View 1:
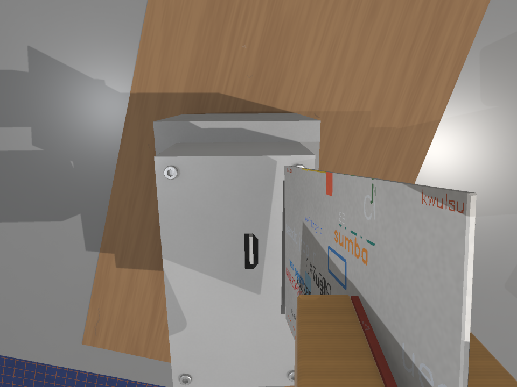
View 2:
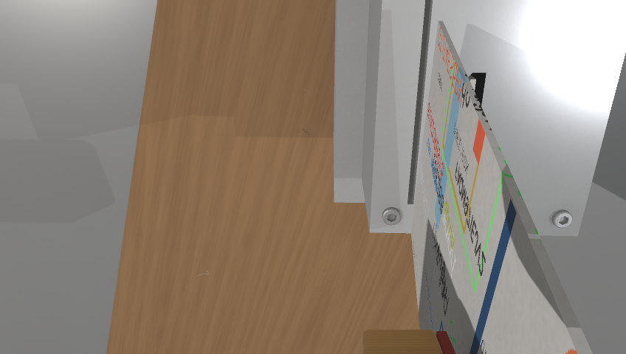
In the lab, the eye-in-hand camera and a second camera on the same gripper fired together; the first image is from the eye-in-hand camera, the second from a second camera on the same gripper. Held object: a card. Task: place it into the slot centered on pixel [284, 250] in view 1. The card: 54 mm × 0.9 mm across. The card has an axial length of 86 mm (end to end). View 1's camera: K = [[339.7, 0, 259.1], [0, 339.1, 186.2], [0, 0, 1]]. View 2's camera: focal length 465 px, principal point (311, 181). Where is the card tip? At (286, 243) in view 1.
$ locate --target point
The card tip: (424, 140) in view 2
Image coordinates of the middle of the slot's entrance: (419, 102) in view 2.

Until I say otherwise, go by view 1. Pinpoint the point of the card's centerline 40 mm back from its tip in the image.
(320, 287)
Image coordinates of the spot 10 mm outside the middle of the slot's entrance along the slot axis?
(287, 263)
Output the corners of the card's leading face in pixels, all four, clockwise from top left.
(284, 169), (286, 169), (288, 314), (285, 314)
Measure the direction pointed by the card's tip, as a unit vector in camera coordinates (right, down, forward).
[-0.12, -0.09, 0.99]
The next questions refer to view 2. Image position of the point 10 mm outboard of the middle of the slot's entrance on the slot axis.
(427, 113)
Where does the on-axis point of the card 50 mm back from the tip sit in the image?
(453, 305)
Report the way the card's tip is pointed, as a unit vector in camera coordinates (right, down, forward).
[0.12, -0.54, 0.83]
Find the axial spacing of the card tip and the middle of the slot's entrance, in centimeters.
0.84 cm
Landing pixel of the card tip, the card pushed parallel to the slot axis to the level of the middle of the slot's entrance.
(418, 129)
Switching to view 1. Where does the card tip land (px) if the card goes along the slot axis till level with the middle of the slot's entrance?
(283, 234)
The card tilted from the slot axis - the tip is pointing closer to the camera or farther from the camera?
Farther
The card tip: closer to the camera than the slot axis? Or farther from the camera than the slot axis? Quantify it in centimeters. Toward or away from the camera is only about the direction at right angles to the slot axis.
Closer, 0.67 cm
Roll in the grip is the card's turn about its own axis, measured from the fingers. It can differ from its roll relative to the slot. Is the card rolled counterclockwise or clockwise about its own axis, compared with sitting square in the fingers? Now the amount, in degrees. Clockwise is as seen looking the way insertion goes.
Counterclockwise, 1 degree
